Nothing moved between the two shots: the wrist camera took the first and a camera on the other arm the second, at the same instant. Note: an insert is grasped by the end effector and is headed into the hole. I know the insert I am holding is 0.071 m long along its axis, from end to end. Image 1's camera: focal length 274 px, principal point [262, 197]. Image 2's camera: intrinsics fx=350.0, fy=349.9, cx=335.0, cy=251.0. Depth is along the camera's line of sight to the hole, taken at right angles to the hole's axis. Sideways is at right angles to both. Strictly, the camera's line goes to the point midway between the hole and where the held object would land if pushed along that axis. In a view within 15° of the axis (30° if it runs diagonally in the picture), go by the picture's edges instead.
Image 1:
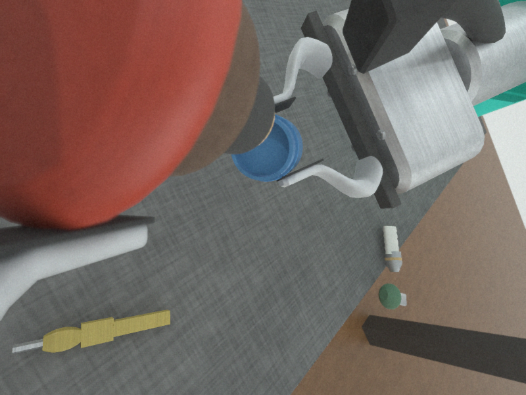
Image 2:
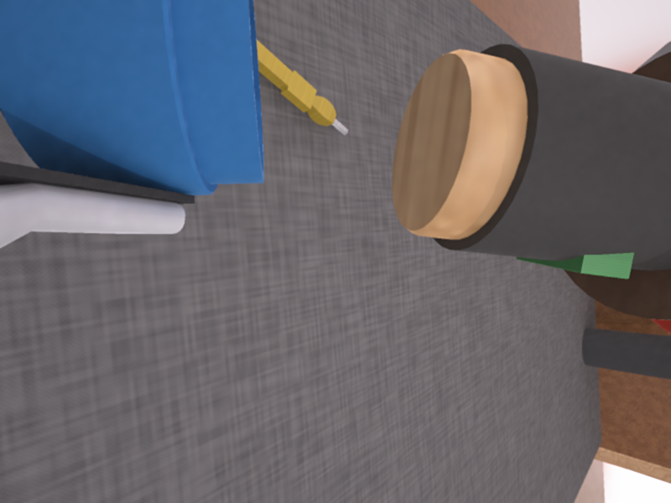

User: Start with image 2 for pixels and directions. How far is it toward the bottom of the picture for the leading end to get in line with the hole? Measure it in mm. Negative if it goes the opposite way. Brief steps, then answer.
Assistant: Leading end at [422, 147], hole at [257, 80]
Gap along the axis ≈ 22.3 mm
Pushed straight in, it lands at [259, 148]
Its miss has a component of 68.3 px toward the bottom of the picture
Scale that way ≈ 7.94 px/mm
Offset = 68.3 / 7.94 = 8.6 mm
=> -8.6
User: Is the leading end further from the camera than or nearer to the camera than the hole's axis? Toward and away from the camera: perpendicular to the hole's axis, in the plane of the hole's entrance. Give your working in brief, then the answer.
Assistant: Image 2: leading end at [422, 147], hole at [257, 80]
Image 1: leading end at [242, 116], hole at [260, 148]
Let g be the gap along the axis, d the offset away from image 2's camera, and s the offset downward in image 2
s ≈ 8.6 mm
In image 2 it looks 22.1 mm out along the axis: 1.0 g + 0.03 d = 22.1
In image 1 it looks 5.4 mm out along the axis: 0.26 g + 0.73 d + 0.63 s = 5.4
Solving: g = 22.3 mm, d = -8.0 mm
=> nearer
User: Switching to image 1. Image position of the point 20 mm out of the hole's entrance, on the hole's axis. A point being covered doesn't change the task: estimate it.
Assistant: [247, 149]
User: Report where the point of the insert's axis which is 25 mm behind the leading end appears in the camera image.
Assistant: [205, 96]
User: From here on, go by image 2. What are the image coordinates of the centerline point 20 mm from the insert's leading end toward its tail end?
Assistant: [545, 167]
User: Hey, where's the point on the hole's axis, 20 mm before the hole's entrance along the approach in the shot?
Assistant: [392, 83]
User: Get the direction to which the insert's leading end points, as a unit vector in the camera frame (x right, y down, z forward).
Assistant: [-0.98, -0.09, -0.20]
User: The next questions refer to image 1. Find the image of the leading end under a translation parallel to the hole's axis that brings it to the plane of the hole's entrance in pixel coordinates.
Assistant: [259, 121]
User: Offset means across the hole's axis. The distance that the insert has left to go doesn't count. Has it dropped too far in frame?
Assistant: No
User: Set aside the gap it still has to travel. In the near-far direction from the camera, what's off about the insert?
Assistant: It's too far from the camera.
